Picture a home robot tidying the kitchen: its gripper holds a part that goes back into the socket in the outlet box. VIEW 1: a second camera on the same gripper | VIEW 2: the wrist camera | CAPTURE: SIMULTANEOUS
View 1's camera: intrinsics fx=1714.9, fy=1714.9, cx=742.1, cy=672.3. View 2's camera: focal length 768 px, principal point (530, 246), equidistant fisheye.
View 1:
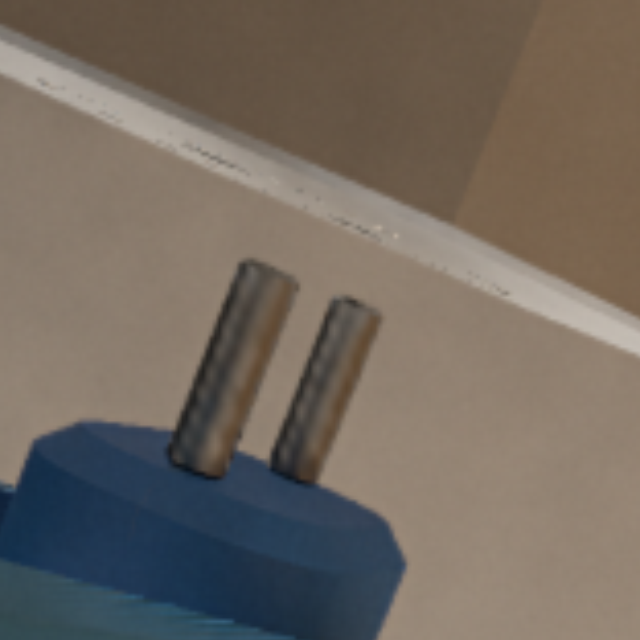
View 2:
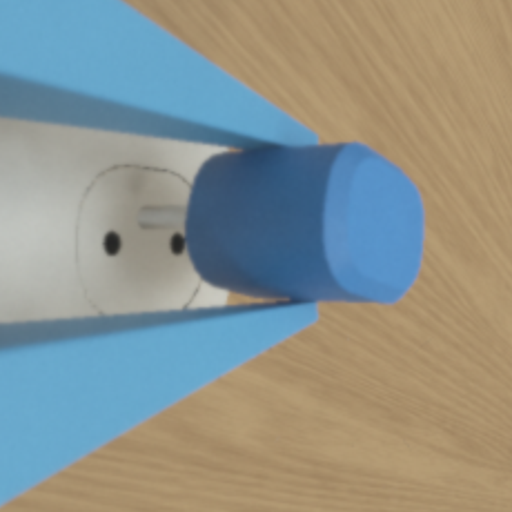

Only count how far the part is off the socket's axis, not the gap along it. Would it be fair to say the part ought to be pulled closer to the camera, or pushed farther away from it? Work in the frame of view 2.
pulled

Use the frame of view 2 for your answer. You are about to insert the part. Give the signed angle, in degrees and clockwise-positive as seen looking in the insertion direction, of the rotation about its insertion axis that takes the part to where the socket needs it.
-12°

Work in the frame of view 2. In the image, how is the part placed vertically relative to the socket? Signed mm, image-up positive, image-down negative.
+3 mm

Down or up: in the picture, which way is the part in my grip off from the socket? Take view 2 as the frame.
up

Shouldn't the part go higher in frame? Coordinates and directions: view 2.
No

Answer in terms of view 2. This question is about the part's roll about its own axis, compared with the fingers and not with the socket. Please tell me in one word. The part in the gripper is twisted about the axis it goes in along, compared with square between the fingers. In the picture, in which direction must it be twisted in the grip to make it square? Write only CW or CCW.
CCW

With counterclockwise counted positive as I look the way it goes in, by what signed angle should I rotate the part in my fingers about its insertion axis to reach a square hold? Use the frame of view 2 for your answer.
12°

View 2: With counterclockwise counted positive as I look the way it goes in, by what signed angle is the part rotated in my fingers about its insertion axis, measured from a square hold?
-12°
